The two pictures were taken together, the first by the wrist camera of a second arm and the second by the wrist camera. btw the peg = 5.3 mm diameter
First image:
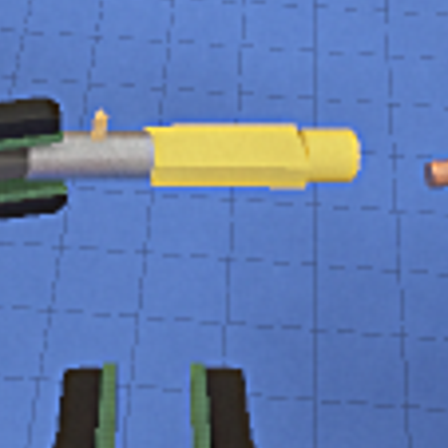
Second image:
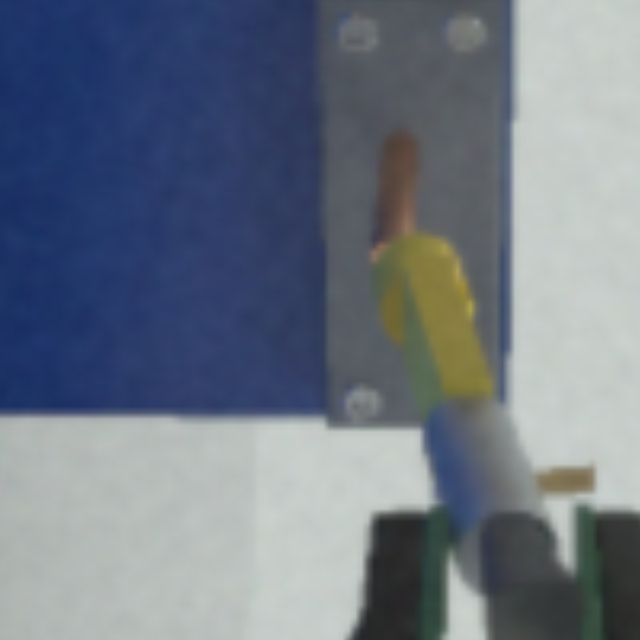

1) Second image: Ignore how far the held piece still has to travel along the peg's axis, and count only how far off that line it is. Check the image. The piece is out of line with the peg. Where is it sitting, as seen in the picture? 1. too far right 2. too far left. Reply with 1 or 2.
1
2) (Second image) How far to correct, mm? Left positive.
2.7 mm
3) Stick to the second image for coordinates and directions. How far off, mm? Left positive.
-2.7 mm
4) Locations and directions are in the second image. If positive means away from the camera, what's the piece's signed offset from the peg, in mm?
-5.1 mm
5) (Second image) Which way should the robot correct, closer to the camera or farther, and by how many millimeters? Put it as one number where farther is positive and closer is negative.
+5.1 mm
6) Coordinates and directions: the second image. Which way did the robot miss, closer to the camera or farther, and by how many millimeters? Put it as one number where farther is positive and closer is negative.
-5.1 mm
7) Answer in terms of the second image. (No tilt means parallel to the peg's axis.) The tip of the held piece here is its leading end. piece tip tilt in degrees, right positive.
-8
